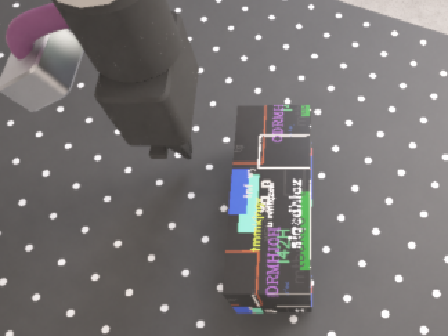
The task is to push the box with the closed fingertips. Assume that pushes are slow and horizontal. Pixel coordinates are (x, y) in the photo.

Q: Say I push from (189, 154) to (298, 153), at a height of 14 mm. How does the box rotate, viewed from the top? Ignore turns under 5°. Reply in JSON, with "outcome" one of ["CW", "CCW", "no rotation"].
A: {"outcome": "CW"}
